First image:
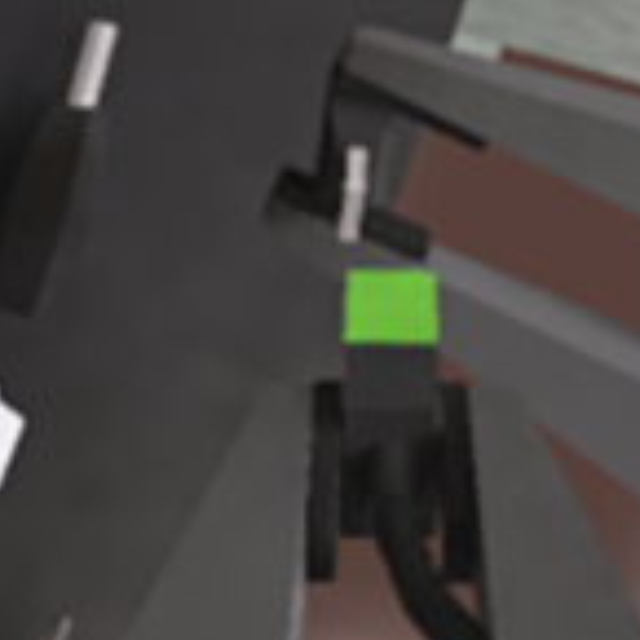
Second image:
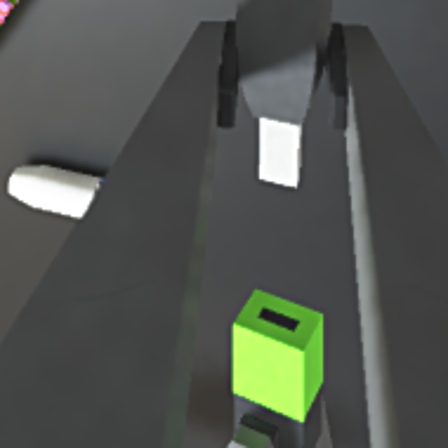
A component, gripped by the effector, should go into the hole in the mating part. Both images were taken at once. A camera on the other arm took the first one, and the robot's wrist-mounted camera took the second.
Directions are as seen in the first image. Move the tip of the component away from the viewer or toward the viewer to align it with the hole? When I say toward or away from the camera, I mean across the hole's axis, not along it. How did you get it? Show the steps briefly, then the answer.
The first image: tip at [351, 215], hole at [390, 331]
The second image: tip at [279, 179], hole at [278, 319]
Let g be the gap along the axis, d the offset away from the first image's camera, and s the offset to the right in the first image
s ≈ -4.2 mm
In the first image it looks 12.1 mm out along the axis: 0.47 g - 0.88 d - 0.02 s = 12.1
In the second image it looks 19.1 mm out along the axis: 0.72 g - 0.3 d - 0.63 s = 19.1
Solving: g = 22.1 mm, d = -1.9 mm
=> Away
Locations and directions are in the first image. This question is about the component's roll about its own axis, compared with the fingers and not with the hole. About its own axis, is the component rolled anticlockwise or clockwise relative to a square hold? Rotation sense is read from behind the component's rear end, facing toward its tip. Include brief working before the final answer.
Across its tip, its midline runs from [342, 214] to [359, 216]
Square in the fingers, that would run from [343, 211] to [358, 218]
So it's rolled about 17° clockwise
=> Clockwise
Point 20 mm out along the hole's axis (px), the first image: [390, 240]
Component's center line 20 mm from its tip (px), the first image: [355, 150]
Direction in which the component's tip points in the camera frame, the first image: [0.01, 0.22, -0.98]
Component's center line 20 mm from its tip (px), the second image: [283, 67]
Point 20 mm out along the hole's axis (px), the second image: [278, 211]
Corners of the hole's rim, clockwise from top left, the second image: [263, 306], [300, 321], [294, 332], [256, 317]
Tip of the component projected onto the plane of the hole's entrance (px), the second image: [279, 296]
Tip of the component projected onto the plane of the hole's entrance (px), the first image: [346, 313]
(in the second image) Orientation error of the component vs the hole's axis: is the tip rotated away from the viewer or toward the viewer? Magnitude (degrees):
1° away
